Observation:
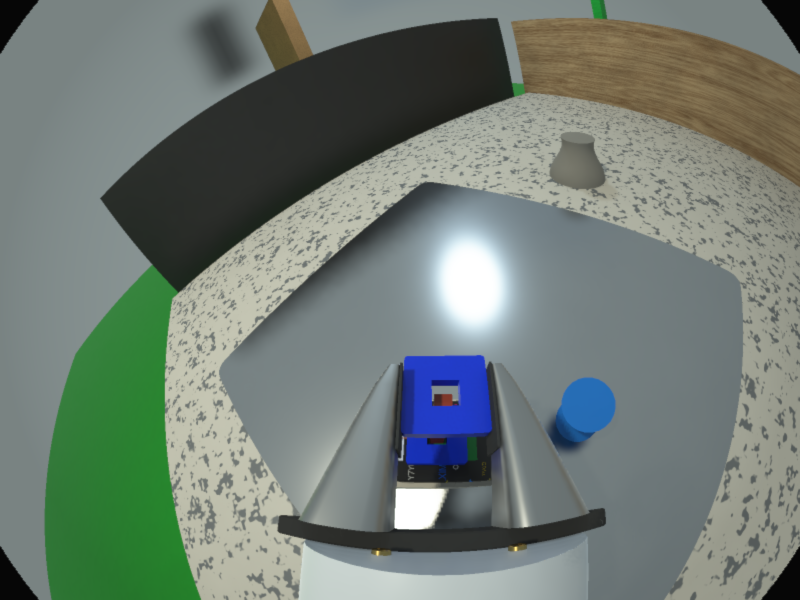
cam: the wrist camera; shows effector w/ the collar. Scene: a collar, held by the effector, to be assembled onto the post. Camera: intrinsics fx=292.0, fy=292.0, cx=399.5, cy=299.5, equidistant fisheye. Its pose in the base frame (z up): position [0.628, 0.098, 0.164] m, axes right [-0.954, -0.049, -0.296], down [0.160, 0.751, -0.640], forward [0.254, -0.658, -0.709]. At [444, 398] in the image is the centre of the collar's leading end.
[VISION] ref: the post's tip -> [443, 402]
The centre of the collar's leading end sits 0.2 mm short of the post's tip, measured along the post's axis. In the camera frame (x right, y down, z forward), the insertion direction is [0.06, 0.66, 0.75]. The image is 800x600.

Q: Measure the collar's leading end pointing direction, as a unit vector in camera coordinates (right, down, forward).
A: [0.06, 0.66, 0.75]

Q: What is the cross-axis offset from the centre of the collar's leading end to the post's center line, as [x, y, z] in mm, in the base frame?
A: [0.5, 1.4, 0.1]

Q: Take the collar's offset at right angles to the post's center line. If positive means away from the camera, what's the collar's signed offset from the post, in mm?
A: +1.5 mm

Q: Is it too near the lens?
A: No

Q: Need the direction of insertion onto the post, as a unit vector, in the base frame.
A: [0.23, 0.00, -0.97]

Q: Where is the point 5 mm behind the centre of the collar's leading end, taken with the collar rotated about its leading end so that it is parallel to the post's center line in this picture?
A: [445, 392]

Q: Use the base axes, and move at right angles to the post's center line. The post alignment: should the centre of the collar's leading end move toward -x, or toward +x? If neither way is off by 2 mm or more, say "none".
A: none

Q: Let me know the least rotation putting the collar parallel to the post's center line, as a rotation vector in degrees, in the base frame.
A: [0, 0, 0]

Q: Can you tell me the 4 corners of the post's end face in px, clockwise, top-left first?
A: [434, 393], [452, 393], [452, 410], [434, 410]

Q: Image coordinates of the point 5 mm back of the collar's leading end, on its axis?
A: [445, 392]

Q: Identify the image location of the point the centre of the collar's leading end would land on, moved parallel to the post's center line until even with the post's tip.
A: [444, 398]

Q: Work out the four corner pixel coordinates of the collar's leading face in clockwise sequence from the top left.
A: [405, 362], [481, 361], [488, 436], [401, 437]
